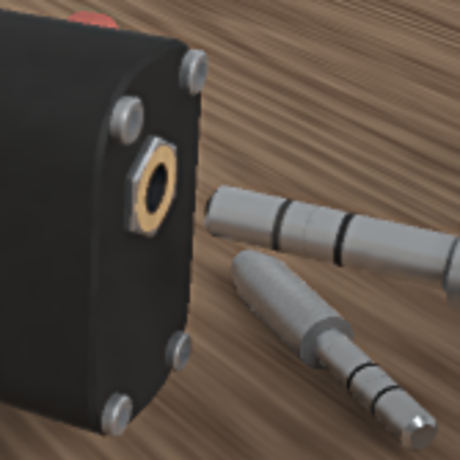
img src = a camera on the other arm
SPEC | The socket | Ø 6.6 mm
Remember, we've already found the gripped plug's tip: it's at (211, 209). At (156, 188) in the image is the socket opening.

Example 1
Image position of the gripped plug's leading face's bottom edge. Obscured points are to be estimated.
(207, 226)
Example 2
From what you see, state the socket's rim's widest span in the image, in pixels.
53
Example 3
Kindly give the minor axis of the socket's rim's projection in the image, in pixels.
20
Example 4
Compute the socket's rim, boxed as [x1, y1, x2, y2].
[144, 162, 167, 214]
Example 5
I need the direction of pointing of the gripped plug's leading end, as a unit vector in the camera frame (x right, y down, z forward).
[-0.84, -0.23, 0.50]
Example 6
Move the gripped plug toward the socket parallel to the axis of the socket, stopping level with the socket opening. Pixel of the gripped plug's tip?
(148, 194)
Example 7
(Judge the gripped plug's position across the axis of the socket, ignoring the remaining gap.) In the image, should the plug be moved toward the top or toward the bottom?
Top
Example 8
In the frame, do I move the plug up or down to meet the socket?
up
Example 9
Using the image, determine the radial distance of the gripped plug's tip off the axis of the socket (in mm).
2
